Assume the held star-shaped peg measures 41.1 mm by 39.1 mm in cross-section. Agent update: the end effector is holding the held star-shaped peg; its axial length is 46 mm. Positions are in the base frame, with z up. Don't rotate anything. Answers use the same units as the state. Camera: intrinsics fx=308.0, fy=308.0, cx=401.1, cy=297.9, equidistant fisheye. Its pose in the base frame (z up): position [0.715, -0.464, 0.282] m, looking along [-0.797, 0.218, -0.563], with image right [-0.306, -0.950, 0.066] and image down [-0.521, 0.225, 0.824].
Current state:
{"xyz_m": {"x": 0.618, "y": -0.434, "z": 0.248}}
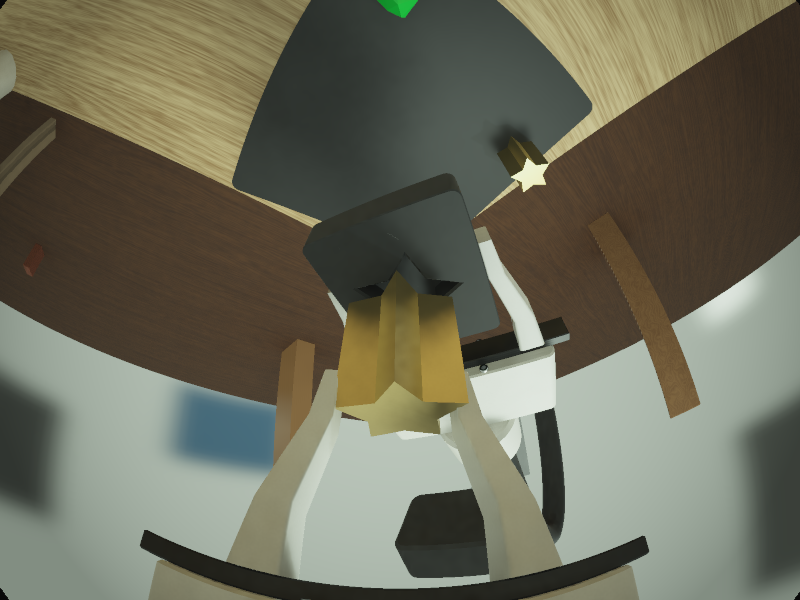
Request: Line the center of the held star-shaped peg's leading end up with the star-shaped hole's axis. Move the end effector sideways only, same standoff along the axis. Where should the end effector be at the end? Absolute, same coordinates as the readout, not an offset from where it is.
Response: {"x": 0.618, "y": -0.437, "z": 0.248}
